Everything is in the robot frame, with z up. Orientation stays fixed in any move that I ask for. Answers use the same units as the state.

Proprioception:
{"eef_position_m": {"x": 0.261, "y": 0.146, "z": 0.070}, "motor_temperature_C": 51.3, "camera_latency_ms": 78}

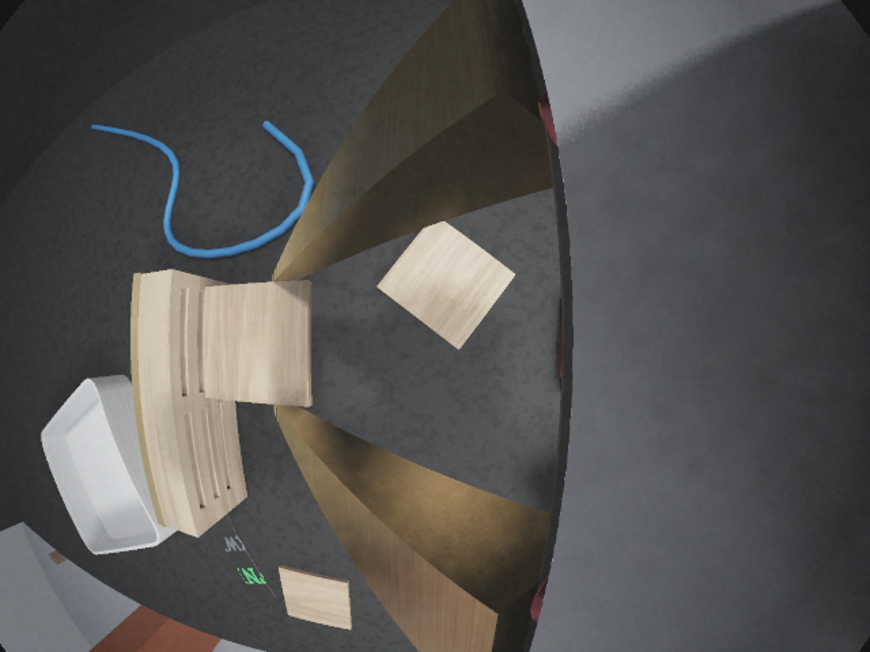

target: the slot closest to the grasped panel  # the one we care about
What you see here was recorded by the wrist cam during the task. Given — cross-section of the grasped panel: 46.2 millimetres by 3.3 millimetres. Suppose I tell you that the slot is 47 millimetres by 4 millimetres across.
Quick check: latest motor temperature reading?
51.3 C
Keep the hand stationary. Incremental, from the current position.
{"x": 0.000, "y": 0.000, "z": 0.000}
